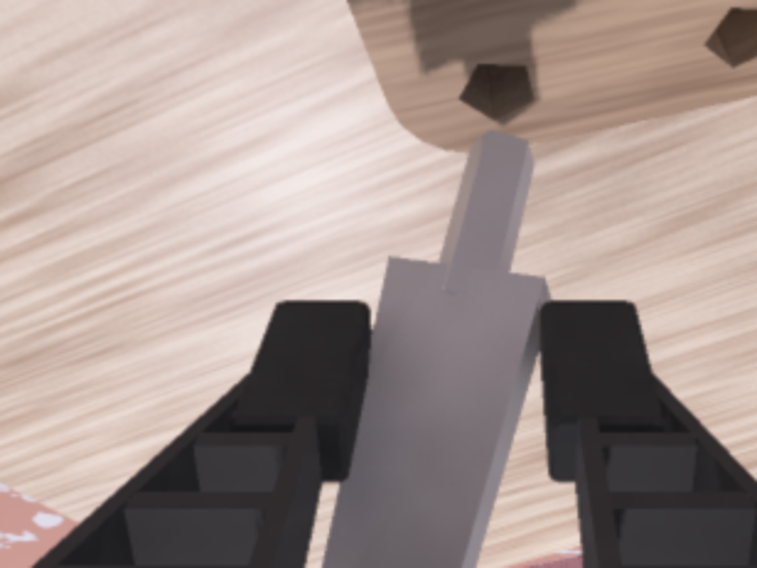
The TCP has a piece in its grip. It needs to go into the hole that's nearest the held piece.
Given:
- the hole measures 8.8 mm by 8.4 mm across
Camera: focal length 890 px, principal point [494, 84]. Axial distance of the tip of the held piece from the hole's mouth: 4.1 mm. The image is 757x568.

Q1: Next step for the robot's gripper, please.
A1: Swing the piece's tail end 20 degrees right and 13 degrees closer to the camera, pivoting on its leading end. Shift the piece 5 mm closer to the camera. Then slide it straight in.

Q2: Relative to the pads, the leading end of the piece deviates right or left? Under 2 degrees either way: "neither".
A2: Right
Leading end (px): [504, 148]
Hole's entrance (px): [498, 90]
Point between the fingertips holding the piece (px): [456, 328]
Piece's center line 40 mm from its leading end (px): [407, 531]
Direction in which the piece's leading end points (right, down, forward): [0.22, -0.80, 0.56]
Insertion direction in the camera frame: [-0.10, -0.65, 0.75]
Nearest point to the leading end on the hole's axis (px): [501, 115]
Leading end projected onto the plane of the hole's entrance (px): [501, 123]
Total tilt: 23 degrees
